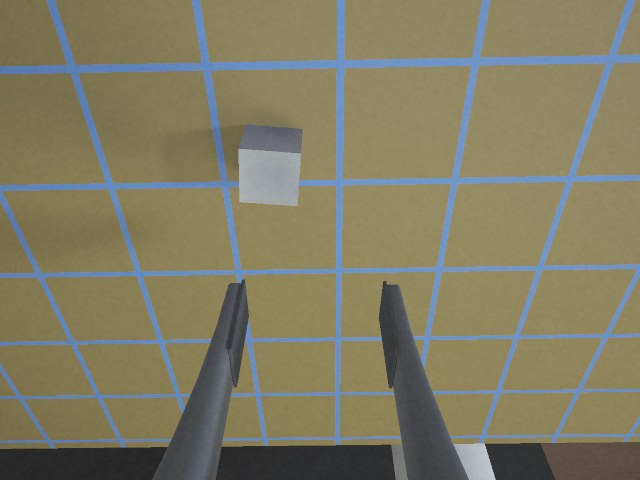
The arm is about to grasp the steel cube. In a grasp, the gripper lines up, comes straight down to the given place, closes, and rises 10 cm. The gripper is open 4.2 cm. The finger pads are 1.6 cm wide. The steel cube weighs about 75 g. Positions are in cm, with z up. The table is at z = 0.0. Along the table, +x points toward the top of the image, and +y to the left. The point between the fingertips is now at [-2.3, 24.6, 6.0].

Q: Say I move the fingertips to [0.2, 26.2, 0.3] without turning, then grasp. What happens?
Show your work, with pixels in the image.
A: Open fingertips: [219, 146] and [329, 148]
Their height above the table: 0.3 cm
Way in: clear.
The fingers overlap it by 1.8 cm from their tips.
Width at the pads: 2.1 cm
Once gripped, the pads press on it head-on.
Weight: about 75 g
Center of mass: [271, 164], 0.6 cm horizontally from the middle of where it's gripped
The pads can hold that.
Answer: It's held firmly, and lifts cleanly.
